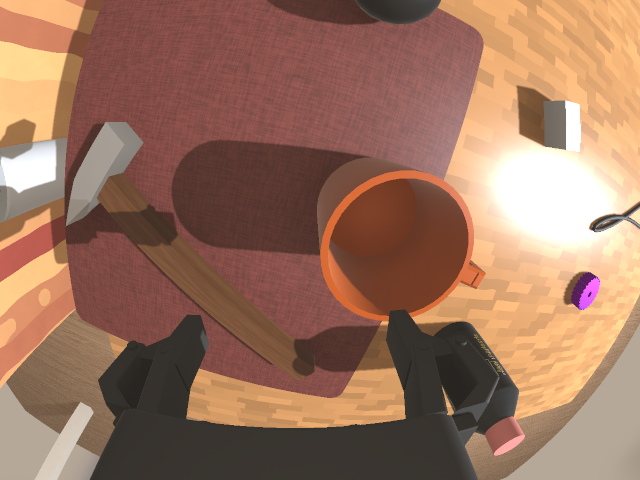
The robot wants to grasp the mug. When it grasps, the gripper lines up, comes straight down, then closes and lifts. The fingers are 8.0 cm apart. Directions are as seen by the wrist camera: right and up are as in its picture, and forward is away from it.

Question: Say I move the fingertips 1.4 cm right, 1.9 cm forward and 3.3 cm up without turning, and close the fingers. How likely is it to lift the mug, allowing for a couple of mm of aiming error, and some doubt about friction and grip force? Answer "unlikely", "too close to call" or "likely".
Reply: likely
